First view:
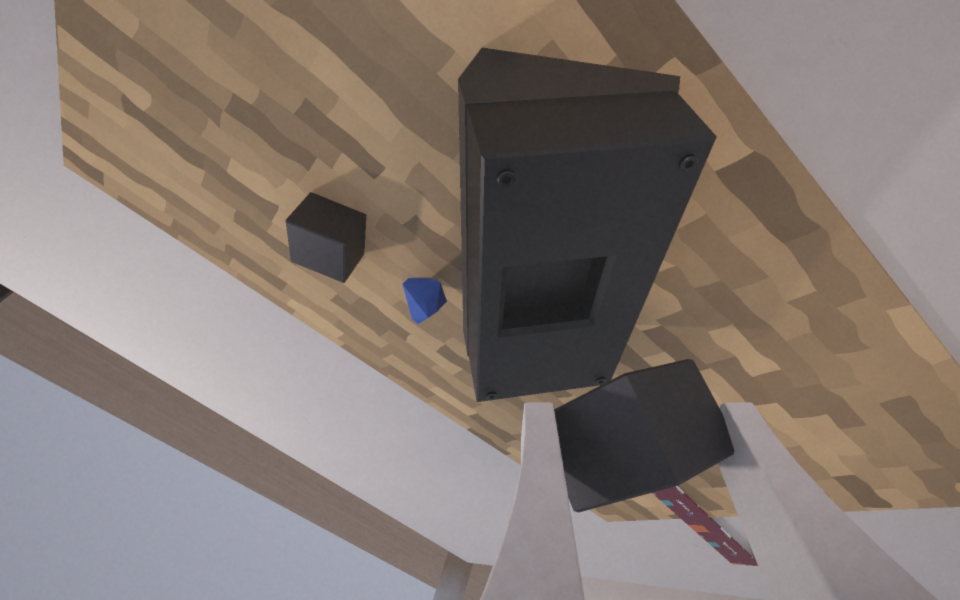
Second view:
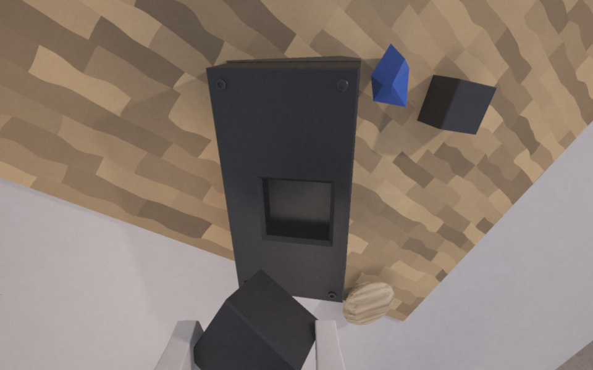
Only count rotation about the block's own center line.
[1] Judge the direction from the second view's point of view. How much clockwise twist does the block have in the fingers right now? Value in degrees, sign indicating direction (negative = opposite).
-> 36
